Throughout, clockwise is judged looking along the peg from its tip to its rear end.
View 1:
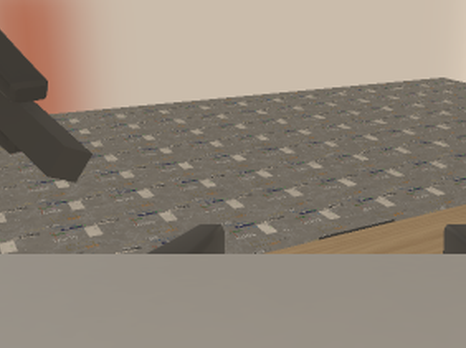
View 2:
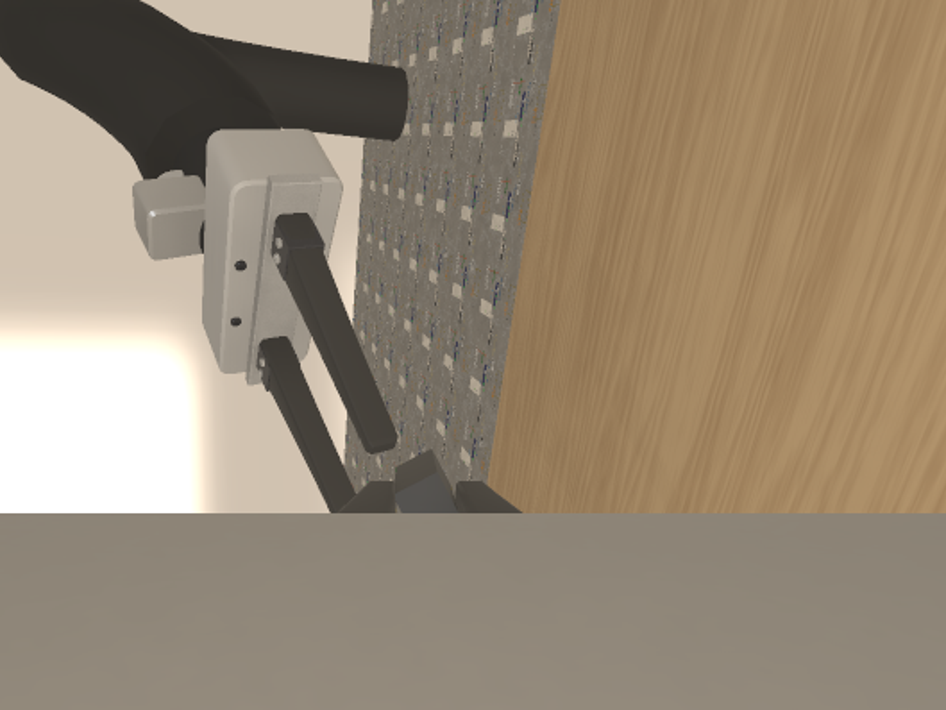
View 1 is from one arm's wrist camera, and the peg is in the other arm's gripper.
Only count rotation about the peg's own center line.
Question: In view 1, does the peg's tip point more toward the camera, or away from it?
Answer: toward
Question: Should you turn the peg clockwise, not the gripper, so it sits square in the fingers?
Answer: no
